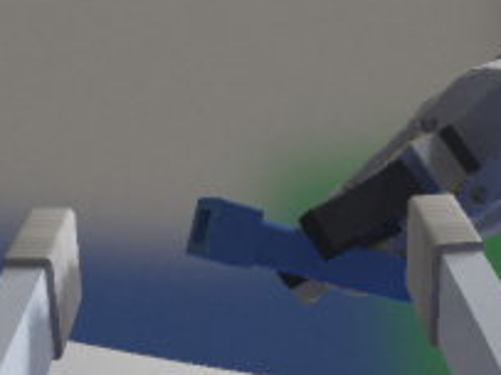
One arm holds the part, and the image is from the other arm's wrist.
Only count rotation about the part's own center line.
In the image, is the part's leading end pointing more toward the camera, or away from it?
Toward

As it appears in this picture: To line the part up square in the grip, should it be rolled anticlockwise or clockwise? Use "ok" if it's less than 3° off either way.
Anticlockwise

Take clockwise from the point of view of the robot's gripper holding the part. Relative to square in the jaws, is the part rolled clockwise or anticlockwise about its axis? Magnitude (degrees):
30.6° anticlockwise
